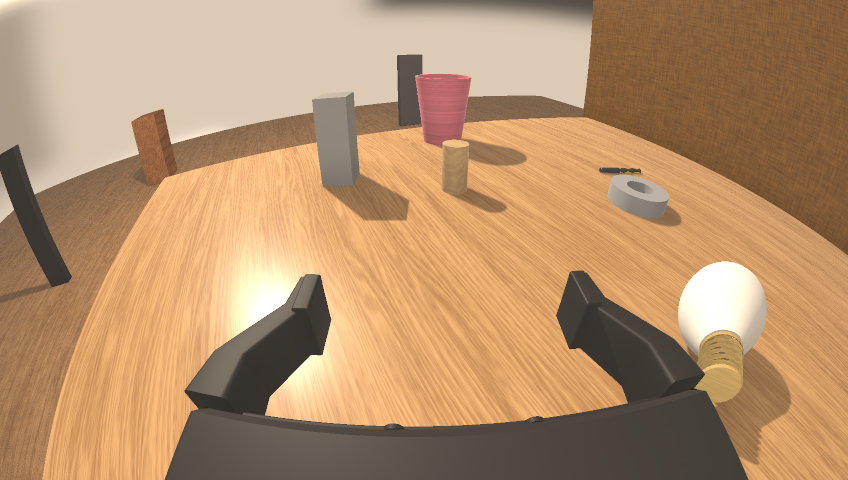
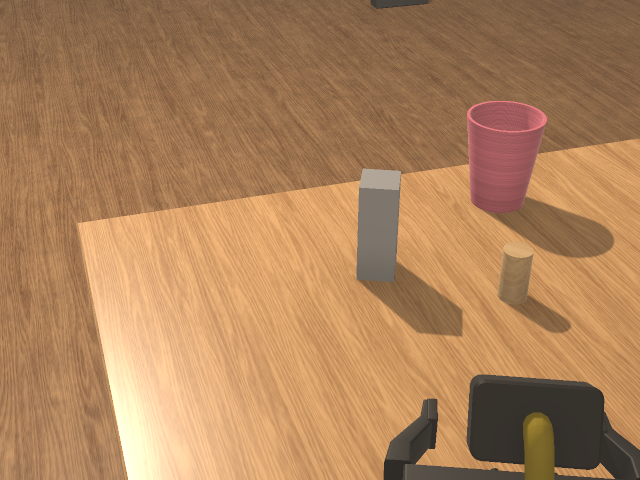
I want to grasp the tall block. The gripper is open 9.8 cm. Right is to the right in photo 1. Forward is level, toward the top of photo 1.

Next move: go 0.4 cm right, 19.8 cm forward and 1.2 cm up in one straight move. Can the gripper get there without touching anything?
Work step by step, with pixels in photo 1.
Path of the gripper's tip: [447, 298] to [439, 133]
Height above the table: 5.0 cm to 6.2 cm
Nothing is in the way.
Answer: Yes.
